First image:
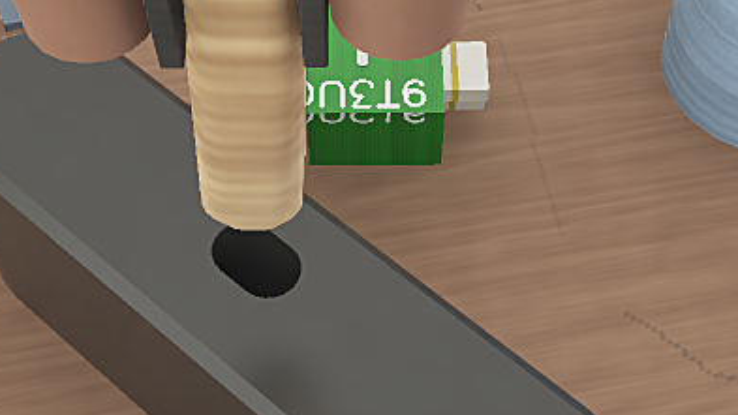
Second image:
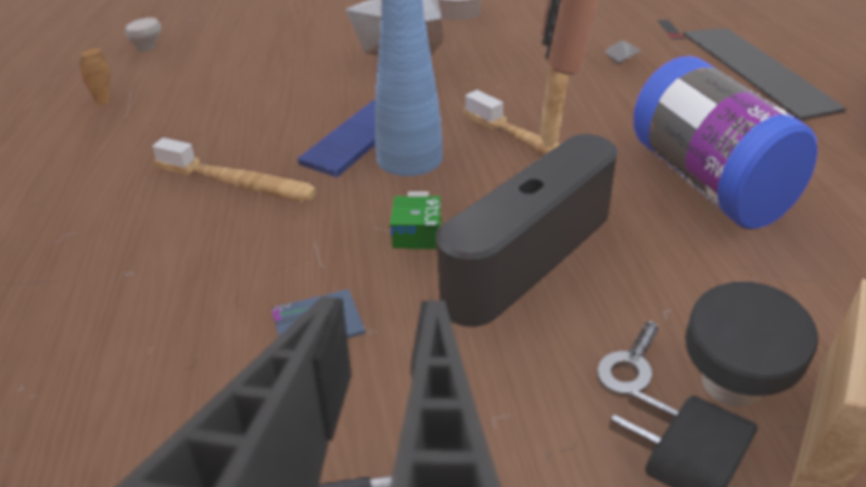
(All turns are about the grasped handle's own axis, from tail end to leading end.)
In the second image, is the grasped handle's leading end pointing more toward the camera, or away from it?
away
